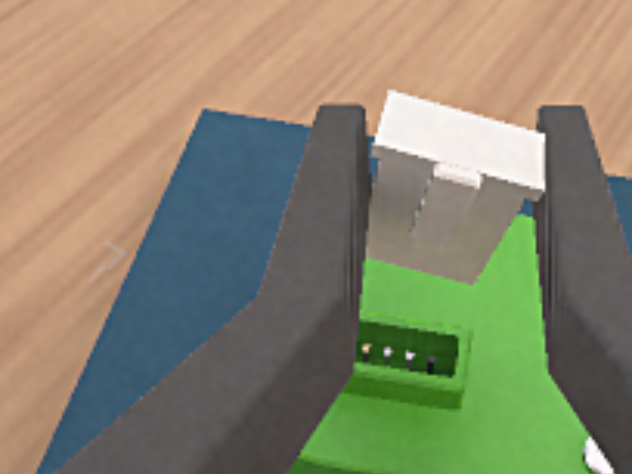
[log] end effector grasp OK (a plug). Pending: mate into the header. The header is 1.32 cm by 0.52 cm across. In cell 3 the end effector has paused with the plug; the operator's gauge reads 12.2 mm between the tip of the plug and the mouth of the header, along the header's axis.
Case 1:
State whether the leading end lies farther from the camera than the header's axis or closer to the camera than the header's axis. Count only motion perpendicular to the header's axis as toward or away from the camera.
farther
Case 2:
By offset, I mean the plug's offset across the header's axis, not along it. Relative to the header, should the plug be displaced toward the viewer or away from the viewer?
Toward the viewer
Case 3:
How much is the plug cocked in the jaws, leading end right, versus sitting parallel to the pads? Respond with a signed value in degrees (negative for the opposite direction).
-11.9
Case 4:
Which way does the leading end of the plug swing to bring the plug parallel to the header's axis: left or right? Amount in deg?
right, 7.4°
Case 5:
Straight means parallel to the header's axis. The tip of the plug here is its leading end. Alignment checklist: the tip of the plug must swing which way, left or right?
right
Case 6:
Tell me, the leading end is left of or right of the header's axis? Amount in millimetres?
right, 1.1 mm
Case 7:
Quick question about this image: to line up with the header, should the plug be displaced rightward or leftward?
It should be displaced leftward.
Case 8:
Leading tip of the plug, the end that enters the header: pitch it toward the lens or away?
Toward the lens
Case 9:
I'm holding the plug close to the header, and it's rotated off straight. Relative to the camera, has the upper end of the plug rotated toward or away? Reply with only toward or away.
toward
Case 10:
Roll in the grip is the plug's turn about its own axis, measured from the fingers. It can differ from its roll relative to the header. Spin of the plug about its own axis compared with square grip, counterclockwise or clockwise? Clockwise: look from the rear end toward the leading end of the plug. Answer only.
clockwise
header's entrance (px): (399, 347)
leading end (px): (419, 250)
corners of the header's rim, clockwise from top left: (345, 317), (460, 336), (454, 378), (335, 359)
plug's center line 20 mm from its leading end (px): (460, 152)
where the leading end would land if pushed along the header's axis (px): (412, 309)
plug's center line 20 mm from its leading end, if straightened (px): (433, 122)
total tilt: 11.1°
